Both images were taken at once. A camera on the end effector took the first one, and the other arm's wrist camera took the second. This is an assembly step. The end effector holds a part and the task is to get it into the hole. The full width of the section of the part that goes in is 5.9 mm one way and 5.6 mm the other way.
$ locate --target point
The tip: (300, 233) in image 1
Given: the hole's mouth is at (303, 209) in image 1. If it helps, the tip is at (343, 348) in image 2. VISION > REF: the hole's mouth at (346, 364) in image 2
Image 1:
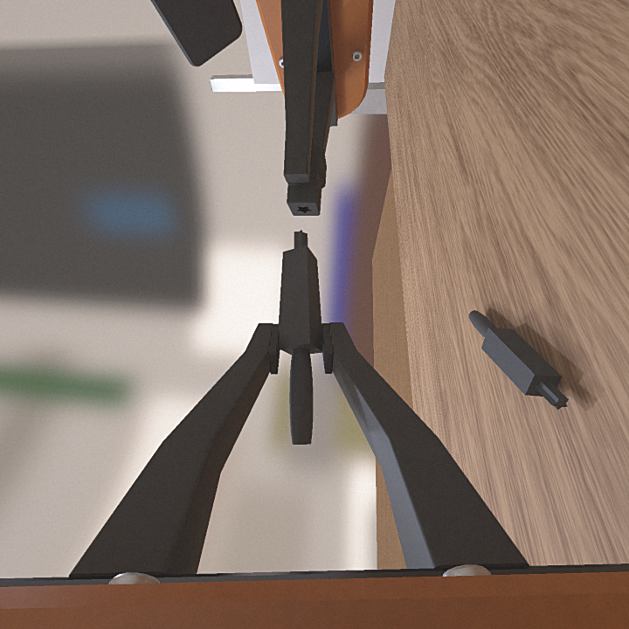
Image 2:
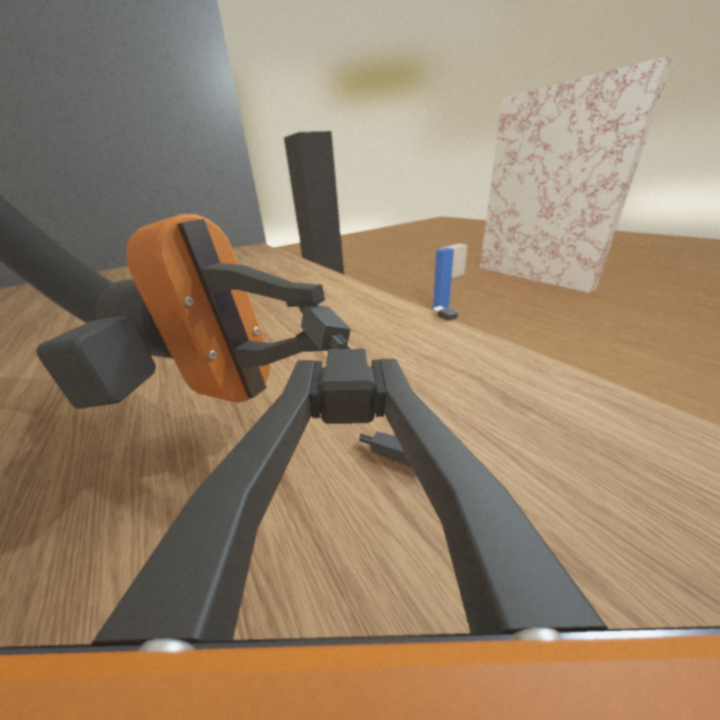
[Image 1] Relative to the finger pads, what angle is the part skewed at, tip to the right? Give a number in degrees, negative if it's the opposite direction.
0
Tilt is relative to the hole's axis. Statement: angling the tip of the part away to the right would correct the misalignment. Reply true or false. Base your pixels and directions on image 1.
true
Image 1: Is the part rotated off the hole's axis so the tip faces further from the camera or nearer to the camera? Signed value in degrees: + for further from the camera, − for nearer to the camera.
19
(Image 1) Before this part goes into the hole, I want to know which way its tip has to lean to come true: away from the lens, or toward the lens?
Toward the lens
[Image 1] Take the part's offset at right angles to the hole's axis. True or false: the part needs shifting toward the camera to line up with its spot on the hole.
False
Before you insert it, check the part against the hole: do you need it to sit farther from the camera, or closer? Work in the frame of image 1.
Farther
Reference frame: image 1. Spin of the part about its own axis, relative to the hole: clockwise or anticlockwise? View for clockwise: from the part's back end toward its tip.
anticlockwise
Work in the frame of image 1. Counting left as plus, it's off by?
0.8 mm
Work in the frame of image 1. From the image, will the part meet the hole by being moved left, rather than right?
No
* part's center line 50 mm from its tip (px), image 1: (301, 348)
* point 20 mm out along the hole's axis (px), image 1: (300, 255)
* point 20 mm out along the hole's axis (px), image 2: (346, 339)
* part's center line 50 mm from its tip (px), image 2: (315, 317)
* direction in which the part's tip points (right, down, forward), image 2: [0.31, 0.38, -0.87]
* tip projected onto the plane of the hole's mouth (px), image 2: (343, 363)
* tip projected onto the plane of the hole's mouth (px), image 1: (302, 208)
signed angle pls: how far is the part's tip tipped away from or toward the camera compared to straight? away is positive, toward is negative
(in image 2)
-8°
